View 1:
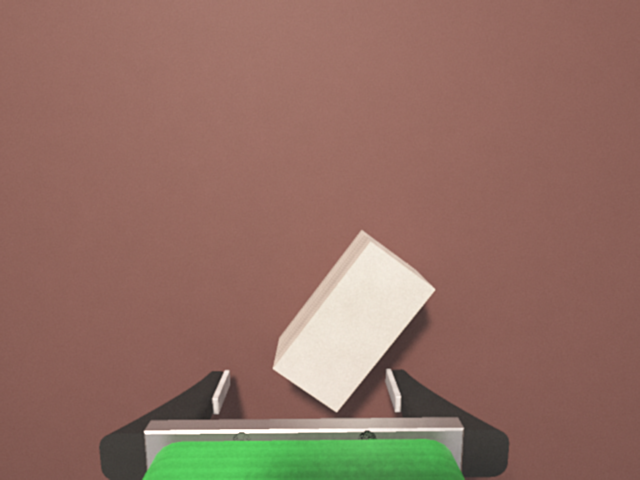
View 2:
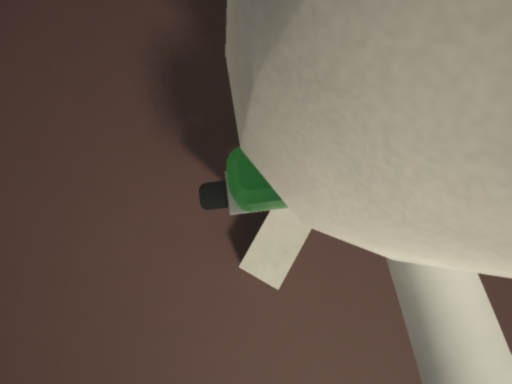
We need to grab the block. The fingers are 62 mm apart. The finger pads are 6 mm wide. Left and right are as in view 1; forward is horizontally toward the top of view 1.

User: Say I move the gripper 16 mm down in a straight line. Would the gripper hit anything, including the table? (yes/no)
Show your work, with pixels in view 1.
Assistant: Path of the gripper's tip: [308, 376] to [308, 359]
Height above the table: 6 mm to -10 mm
After 7 mm, a finger hits the table at [384, 361].
Answer: yes
